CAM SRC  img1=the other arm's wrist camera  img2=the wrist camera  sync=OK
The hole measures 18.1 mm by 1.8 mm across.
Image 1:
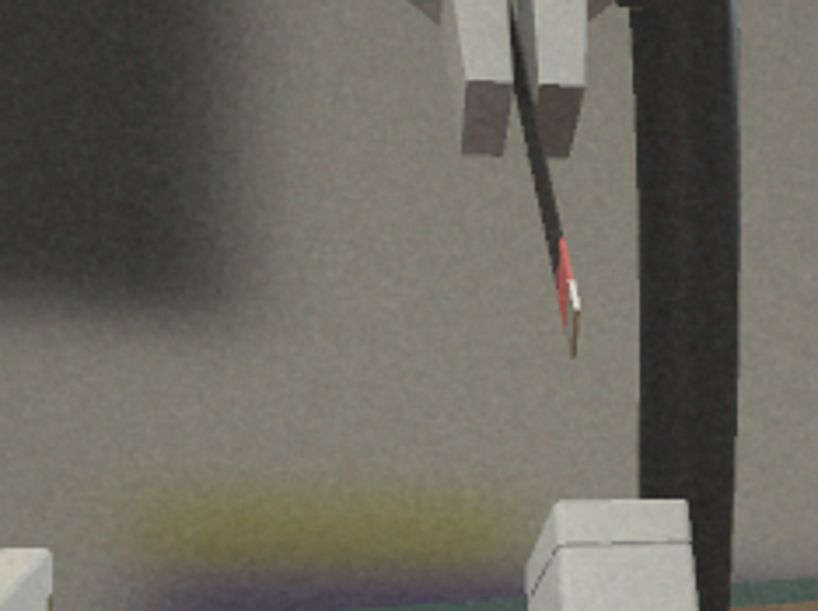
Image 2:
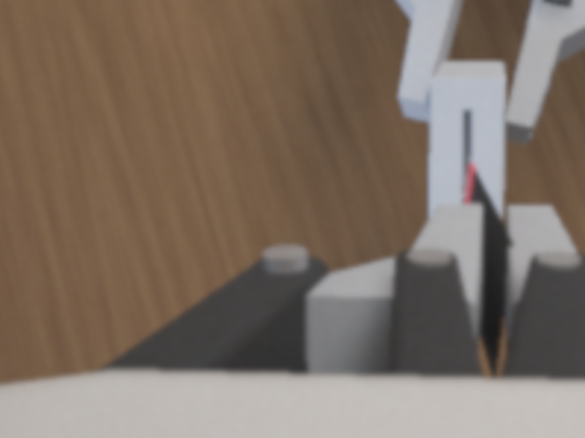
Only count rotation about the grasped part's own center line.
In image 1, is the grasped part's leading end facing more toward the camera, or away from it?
toward
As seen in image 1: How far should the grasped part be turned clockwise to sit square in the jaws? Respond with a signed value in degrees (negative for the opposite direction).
6.9
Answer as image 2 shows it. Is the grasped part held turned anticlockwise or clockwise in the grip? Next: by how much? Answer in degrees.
6.9° clockwise
